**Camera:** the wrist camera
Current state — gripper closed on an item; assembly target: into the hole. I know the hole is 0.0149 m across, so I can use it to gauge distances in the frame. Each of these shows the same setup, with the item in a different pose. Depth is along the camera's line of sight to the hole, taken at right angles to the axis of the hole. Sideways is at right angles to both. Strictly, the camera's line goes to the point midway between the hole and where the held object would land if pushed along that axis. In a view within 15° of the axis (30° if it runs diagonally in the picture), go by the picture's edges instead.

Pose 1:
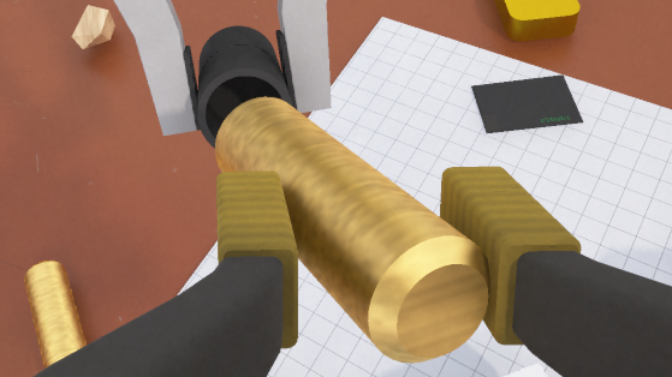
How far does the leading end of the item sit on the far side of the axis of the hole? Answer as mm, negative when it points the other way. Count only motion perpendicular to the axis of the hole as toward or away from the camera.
-5
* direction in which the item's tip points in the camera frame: [-0.32, -0.29, 0.90]

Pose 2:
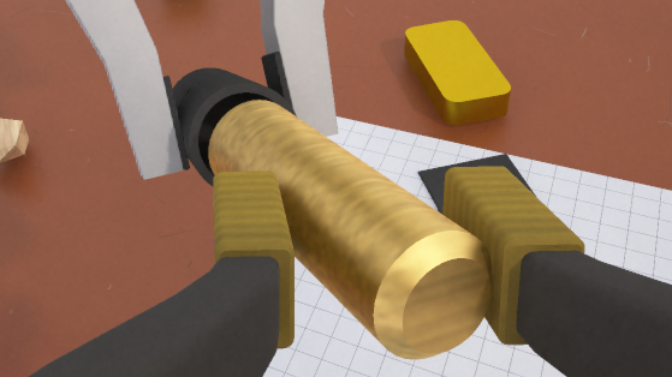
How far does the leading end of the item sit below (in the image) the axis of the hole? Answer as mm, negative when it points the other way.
0
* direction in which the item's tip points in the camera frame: [-0.36, -0.27, 0.89]

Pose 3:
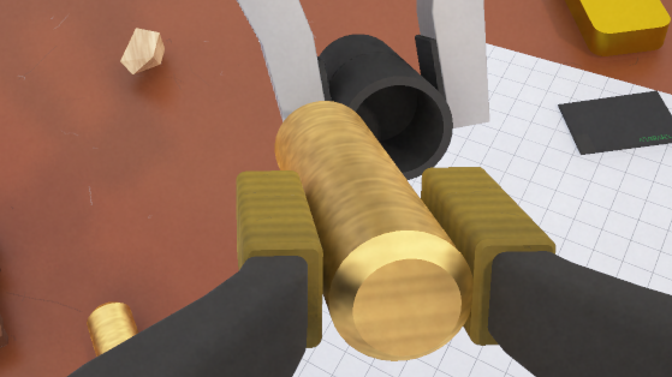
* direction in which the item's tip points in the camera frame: [-0.03, -0.26, 0.97]

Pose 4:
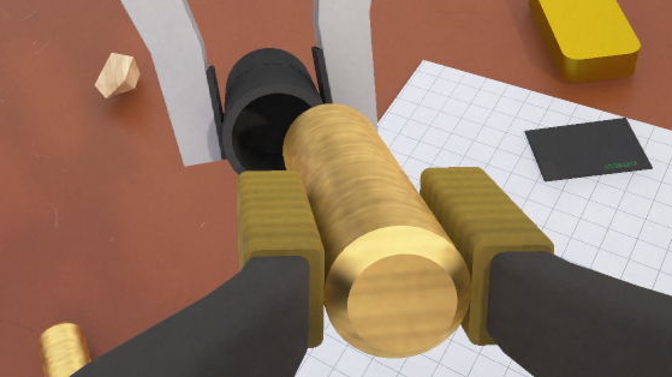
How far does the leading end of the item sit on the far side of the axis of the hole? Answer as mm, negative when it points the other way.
2
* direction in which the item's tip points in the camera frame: [0.01, -0.24, 0.97]

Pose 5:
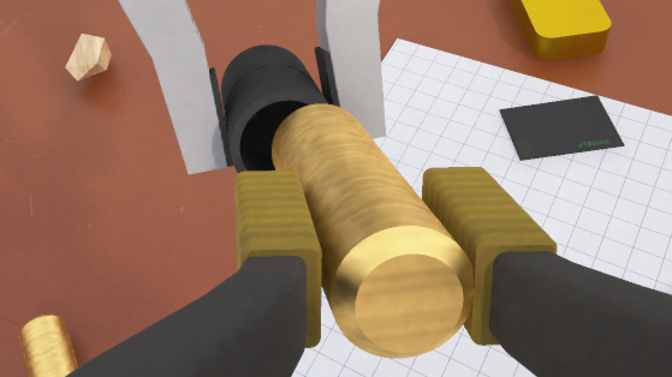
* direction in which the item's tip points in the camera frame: [-0.04, -0.24, 0.97]

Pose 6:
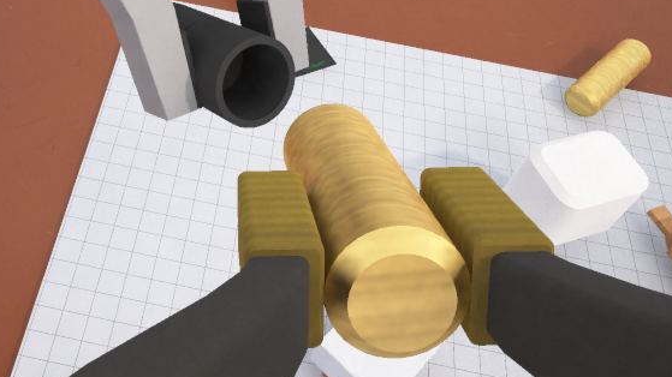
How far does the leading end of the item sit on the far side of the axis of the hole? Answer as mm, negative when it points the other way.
-3
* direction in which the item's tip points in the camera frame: [0.01, -0.24, 0.97]

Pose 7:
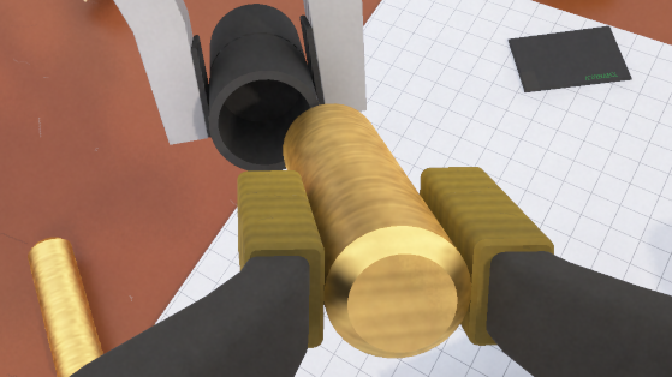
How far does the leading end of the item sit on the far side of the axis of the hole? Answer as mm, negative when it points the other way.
5
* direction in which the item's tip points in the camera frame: [0.01, -0.24, 0.97]

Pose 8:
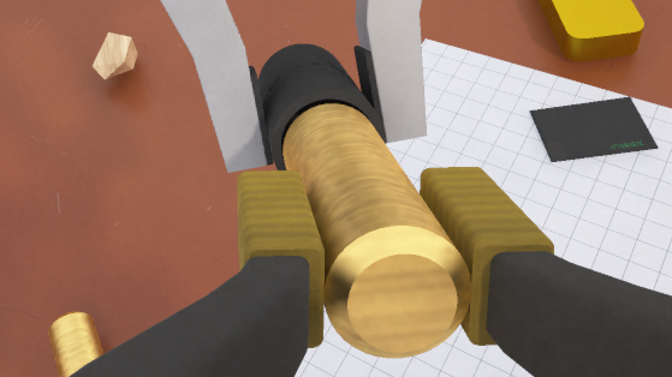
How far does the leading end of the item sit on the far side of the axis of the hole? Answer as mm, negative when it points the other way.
0
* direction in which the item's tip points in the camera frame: [0.01, -0.24, 0.97]
